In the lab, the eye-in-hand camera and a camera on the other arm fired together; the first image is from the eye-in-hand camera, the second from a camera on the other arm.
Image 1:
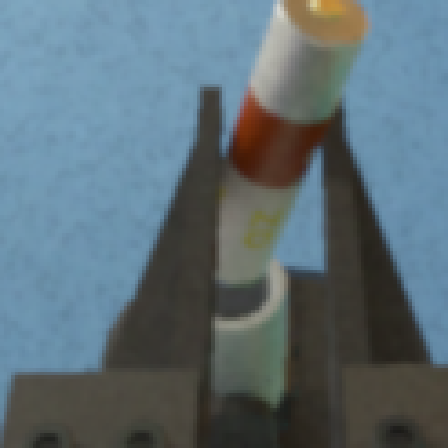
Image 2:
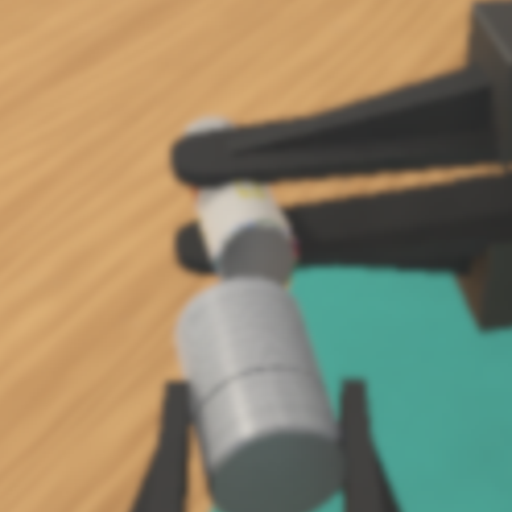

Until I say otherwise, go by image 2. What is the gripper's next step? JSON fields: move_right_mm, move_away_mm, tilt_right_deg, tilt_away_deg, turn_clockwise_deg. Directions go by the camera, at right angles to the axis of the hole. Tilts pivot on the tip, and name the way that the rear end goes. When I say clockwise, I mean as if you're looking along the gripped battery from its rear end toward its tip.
{"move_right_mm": -4.3, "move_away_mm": -1.0, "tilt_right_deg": 2, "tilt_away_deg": -15, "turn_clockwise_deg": 0}
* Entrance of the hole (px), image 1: (232, 283)
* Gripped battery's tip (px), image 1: (230, 254)
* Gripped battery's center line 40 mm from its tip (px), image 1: (315, 38)
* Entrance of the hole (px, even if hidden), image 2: (239, 328)
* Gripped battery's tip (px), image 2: (257, 261)
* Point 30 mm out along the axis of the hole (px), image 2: (200, 183)
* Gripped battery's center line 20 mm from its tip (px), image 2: (234, 203)
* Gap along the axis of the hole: 0.012 m
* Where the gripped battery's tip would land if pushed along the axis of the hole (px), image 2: (276, 323)
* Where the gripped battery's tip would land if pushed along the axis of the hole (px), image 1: (232, 310)
